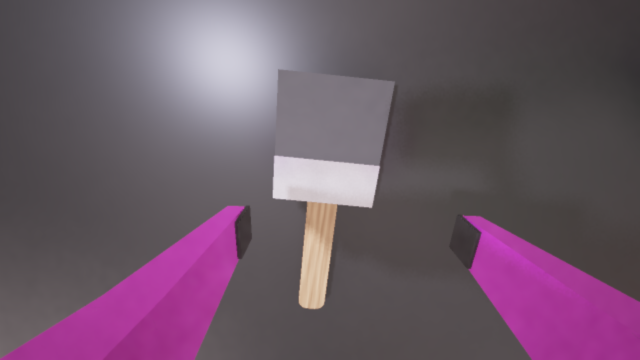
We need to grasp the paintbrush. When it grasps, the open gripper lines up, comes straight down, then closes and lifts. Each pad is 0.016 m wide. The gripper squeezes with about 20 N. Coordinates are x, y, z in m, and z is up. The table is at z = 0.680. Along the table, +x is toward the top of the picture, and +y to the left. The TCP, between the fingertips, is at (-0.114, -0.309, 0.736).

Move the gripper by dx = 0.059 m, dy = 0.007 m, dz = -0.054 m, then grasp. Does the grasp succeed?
Yes

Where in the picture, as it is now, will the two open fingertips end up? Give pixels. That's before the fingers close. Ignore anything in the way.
(255, 79) and (410, 85)

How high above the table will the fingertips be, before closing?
0.002 m
